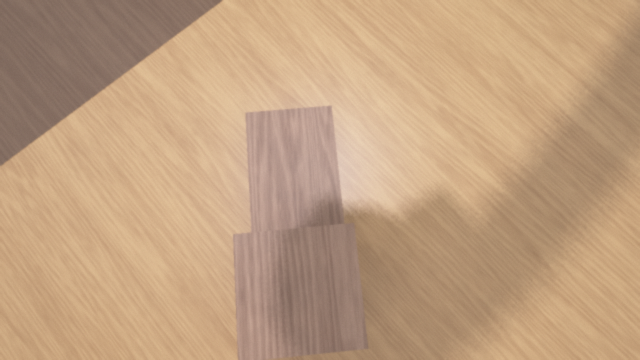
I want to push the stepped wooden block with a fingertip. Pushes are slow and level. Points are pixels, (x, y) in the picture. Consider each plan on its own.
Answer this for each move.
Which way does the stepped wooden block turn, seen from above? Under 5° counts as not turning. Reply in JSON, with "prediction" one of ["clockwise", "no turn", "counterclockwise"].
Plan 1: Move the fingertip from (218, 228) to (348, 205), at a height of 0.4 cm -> {"prediction": "clockwise"}
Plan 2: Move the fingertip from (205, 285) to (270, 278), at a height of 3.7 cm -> {"prediction": "counterclockwise"}
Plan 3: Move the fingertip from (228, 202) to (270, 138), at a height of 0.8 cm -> {"prediction": "clockwise"}
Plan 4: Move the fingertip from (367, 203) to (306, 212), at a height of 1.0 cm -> {"prediction": "counterclockwise"}
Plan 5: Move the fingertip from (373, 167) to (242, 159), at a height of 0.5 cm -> {"prediction": "counterclockwise"}
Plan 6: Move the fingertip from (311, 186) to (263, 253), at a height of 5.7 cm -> {"prediction": "counterclockwise"}
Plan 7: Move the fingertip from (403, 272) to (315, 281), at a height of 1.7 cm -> {"prediction": "clockwise"}
